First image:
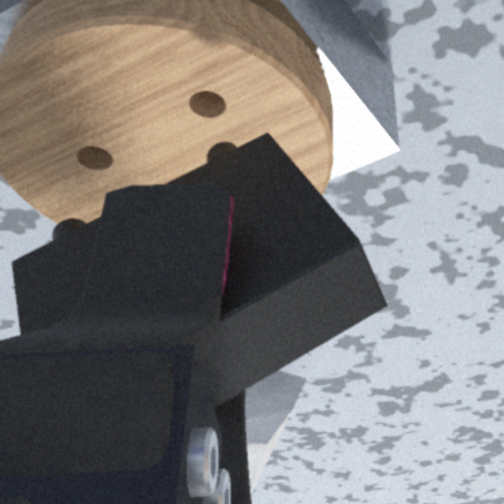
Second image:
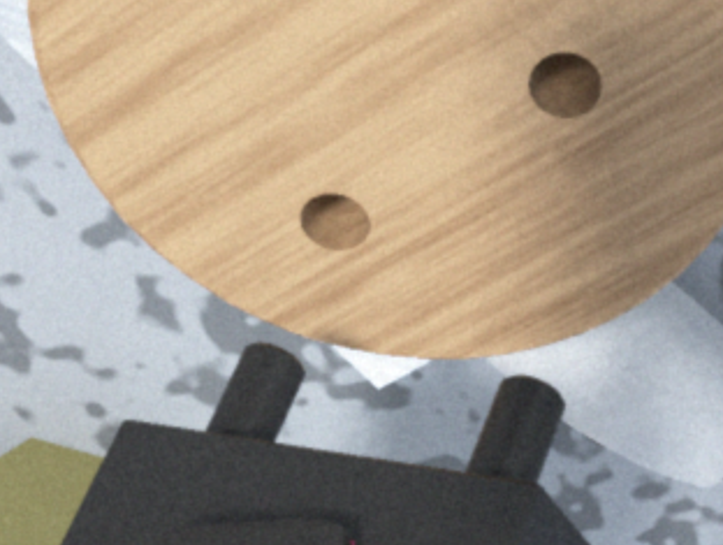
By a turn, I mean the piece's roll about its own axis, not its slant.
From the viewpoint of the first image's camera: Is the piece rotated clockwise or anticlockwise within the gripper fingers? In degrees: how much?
Anticlockwise, 10.8 degrees
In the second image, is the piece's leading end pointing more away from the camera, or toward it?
Away
